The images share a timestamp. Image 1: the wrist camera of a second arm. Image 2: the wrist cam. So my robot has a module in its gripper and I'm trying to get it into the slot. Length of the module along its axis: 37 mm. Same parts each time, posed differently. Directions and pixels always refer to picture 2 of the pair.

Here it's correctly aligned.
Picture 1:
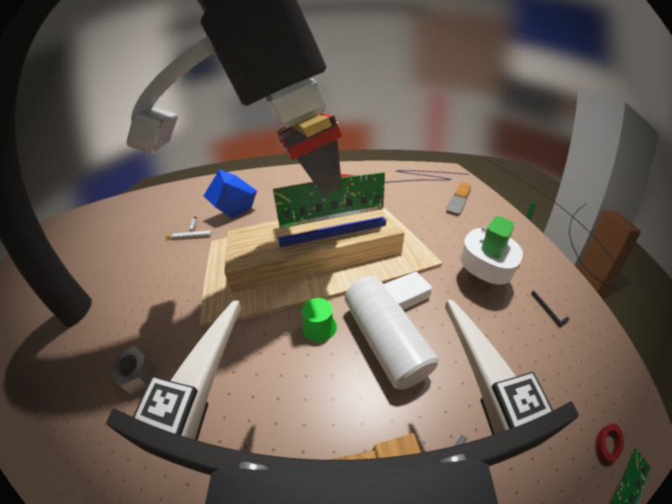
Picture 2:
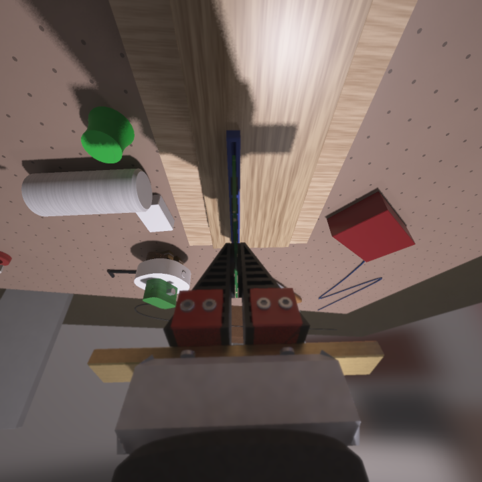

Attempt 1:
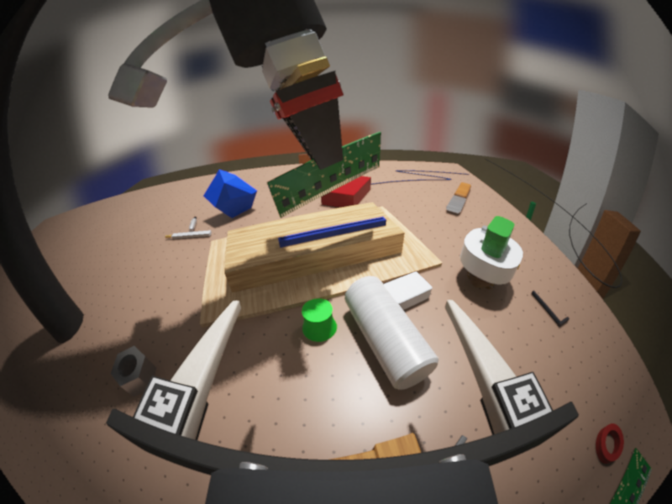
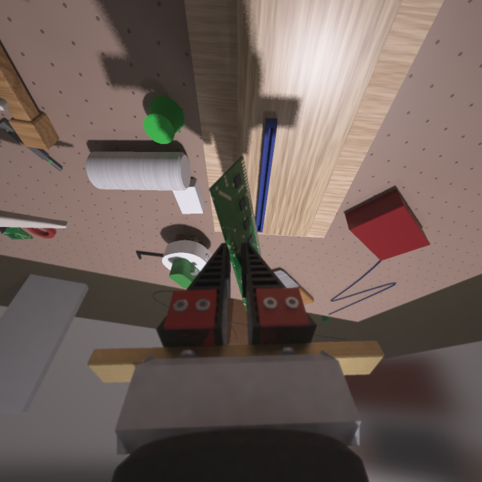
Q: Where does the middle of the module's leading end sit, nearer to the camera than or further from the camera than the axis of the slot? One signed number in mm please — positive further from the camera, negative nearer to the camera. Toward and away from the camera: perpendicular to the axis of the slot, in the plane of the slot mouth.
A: -1.2
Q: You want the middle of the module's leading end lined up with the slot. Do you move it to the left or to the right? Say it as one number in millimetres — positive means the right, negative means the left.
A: +5.1
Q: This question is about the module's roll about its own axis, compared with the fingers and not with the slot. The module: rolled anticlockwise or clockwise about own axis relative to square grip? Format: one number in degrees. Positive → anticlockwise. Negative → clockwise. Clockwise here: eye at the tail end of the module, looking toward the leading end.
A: +12
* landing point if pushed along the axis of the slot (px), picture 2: (257, 189)
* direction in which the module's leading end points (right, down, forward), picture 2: [0.39, -0.65, 0.65]
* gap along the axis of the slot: 39.5 mm
